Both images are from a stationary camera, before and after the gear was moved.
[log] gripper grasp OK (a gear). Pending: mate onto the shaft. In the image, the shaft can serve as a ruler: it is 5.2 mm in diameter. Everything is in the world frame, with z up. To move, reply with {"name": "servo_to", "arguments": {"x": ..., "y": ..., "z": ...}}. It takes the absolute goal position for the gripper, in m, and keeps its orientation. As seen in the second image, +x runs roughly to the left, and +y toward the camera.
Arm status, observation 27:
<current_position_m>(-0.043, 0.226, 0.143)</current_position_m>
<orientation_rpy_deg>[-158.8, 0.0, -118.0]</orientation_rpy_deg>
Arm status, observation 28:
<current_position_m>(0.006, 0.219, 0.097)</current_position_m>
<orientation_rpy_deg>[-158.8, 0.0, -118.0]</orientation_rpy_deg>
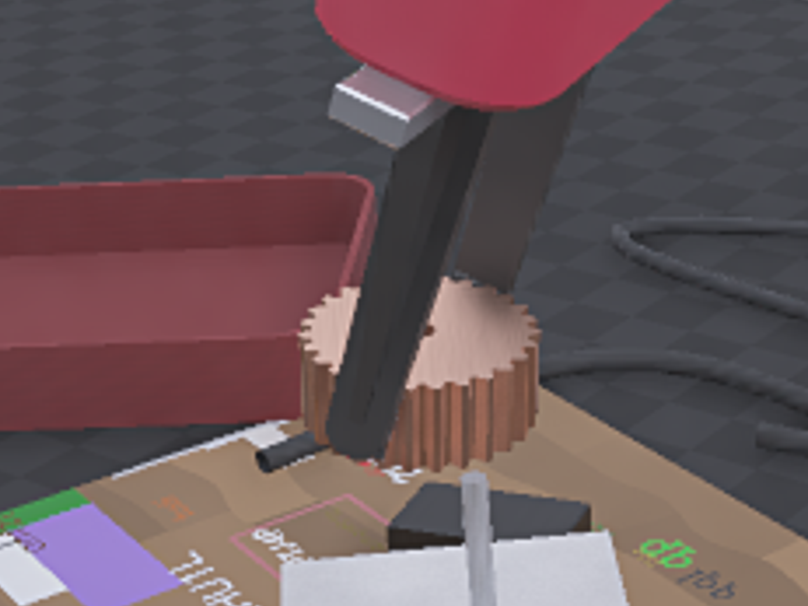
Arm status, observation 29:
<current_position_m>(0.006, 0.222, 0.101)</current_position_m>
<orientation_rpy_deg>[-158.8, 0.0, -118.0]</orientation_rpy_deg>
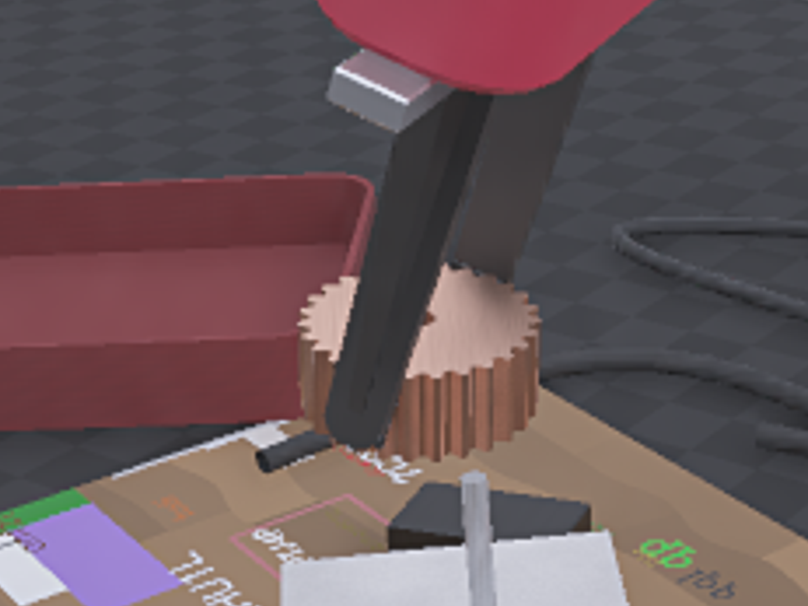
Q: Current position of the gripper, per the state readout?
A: (0.006, 0.222, 0.101)

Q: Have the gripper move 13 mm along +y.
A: {"name": "servo_to", "arguments": {"x": 0.006, "y": 0.235, "z": 0.101}}

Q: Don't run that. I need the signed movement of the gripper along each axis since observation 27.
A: (0.049, -0.004, -0.042)
